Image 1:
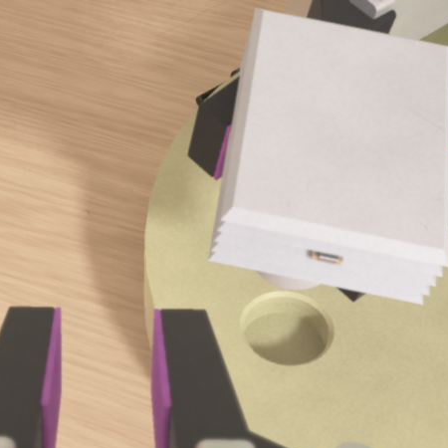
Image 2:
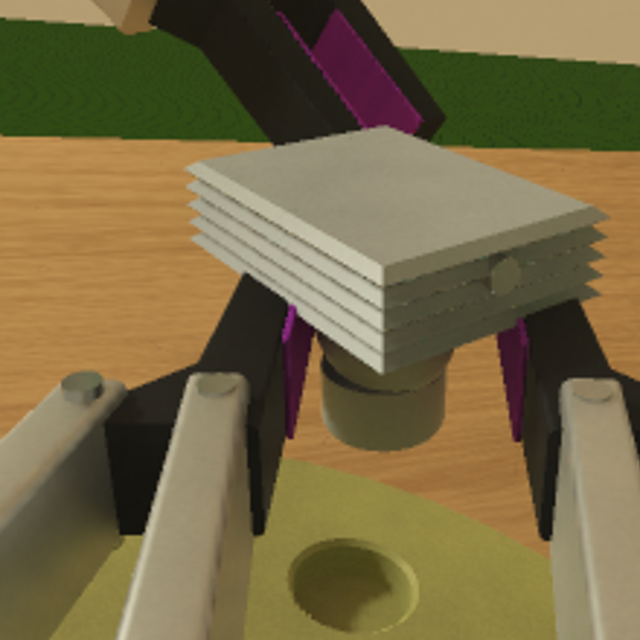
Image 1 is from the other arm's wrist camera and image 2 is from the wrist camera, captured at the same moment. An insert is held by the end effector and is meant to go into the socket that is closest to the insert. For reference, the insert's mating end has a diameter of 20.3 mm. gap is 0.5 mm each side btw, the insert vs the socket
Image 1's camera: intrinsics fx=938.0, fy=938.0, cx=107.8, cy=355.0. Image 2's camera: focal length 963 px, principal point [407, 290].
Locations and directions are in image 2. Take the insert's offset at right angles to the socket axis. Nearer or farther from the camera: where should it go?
nearer

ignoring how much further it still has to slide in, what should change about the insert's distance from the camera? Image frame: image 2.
make it closer

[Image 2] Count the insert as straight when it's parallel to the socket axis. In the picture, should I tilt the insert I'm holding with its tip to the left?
Yes

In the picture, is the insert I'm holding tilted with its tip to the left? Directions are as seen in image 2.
No
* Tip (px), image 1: [290, 253]
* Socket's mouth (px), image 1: [286, 327]
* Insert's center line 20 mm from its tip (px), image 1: [315, 195]
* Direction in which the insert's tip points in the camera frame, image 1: [-0.08, 0.48, 0.87]
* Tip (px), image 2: [383, 418]
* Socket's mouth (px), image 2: [353, 582]
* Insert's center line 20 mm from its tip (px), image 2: [383, 310]
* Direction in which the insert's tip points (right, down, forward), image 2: [-0.01, 0.90, 0.43]
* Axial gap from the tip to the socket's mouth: 31.2 mm
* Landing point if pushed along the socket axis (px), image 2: [357, 563]
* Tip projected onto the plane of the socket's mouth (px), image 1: [272, 337]

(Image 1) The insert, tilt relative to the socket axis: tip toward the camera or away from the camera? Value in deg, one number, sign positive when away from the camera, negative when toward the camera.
5

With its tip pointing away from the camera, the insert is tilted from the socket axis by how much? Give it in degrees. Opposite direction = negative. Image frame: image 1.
5
